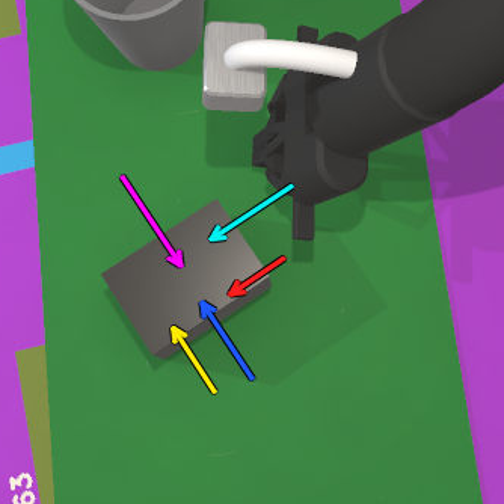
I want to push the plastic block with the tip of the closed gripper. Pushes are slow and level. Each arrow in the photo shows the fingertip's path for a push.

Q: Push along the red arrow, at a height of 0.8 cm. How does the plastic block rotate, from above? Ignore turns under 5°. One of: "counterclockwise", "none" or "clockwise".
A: clockwise
